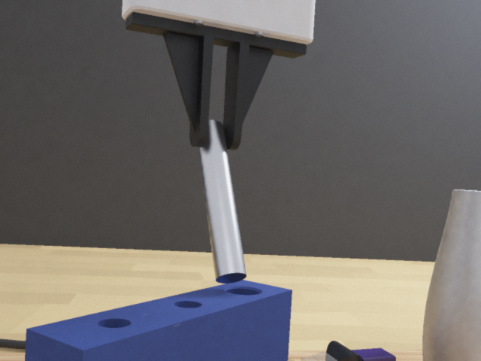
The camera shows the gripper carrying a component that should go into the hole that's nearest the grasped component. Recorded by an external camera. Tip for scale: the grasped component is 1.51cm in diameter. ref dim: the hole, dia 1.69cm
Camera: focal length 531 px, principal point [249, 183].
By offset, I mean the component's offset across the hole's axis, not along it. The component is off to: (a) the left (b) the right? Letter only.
a

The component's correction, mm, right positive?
6.1 mm

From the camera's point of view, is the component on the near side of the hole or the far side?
The near side.

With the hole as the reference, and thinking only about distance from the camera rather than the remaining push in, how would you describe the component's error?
Closer to the camera than the target

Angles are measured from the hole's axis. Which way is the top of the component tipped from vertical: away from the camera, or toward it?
away

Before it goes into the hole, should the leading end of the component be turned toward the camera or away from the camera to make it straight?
away

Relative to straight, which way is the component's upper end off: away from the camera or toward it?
Its upper end is off away from the camera.

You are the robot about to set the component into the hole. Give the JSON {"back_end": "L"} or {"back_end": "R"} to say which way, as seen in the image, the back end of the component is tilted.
{"back_end": "L"}

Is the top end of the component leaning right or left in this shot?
Left.

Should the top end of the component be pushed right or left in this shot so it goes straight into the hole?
Right.
